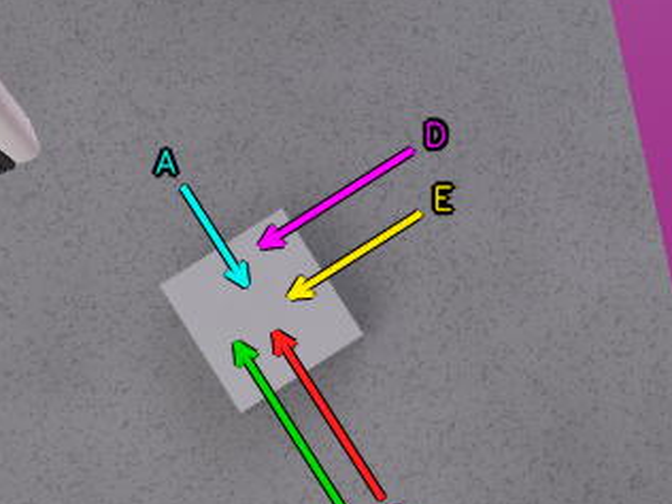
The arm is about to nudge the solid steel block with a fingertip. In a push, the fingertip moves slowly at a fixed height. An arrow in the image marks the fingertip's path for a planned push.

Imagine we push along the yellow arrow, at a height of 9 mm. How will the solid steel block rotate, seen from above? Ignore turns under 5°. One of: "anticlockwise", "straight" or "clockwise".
straight

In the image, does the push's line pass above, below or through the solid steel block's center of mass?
Through it

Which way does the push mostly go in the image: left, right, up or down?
left

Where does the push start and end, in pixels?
From [418, 214] to [291, 295]
